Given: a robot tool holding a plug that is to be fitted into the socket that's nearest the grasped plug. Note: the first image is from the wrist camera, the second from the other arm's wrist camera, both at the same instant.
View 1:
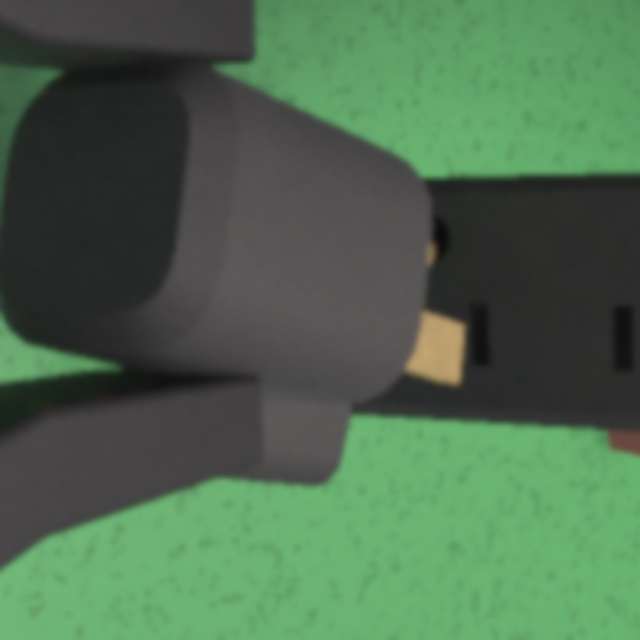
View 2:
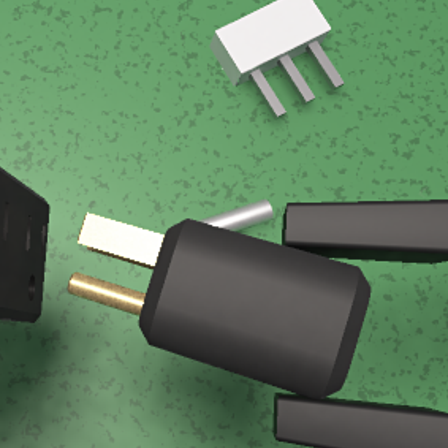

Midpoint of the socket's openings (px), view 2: (34, 260)
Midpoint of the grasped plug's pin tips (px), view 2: (78, 255)
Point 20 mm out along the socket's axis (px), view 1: (341, 298)
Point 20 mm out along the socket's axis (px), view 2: (126, 266)
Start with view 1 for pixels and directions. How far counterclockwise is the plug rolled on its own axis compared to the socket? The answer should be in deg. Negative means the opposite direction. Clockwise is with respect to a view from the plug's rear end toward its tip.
0
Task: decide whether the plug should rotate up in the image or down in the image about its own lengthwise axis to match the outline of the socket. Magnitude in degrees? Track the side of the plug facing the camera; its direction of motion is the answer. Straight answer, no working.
0°
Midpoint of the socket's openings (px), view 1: (430, 289)
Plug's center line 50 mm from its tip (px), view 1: (124, 208)
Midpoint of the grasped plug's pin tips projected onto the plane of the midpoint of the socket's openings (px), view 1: (454, 301)
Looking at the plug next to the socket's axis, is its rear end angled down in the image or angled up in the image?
Up
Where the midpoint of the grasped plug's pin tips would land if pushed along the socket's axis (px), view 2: (31, 252)
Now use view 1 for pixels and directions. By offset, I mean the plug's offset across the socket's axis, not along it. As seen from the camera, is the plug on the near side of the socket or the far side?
near
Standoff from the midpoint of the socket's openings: 10.3 mm
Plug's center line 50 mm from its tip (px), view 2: (324, 330)
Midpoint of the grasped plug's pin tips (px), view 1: (411, 307)
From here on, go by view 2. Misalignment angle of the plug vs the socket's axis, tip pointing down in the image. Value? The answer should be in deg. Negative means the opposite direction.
-14
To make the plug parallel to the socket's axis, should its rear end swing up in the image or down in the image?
Up
